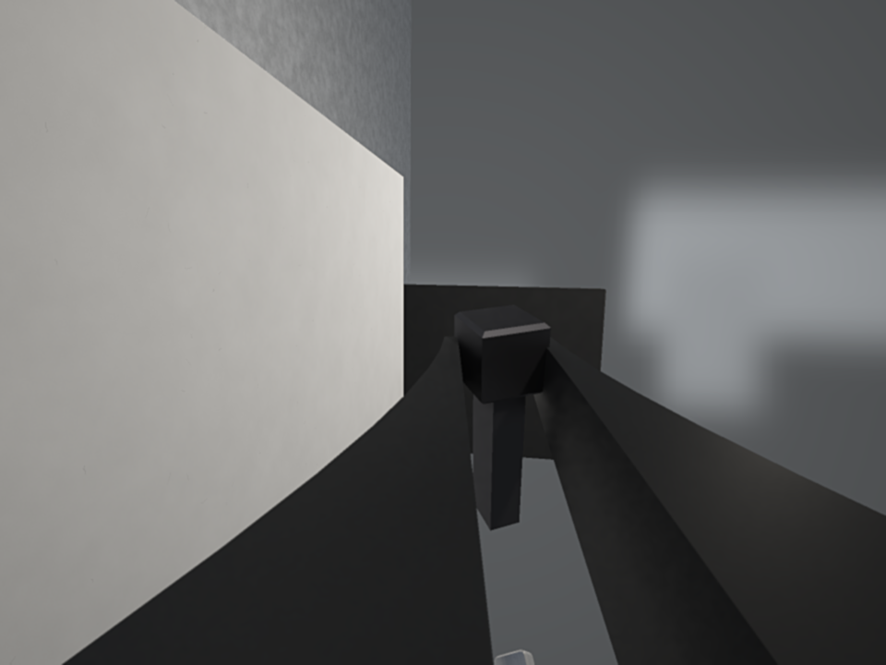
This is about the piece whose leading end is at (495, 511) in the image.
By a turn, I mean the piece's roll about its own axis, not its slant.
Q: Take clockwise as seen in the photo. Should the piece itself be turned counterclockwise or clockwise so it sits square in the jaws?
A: Clockwise
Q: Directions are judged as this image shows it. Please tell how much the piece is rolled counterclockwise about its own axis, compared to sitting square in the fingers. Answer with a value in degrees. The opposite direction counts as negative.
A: +19
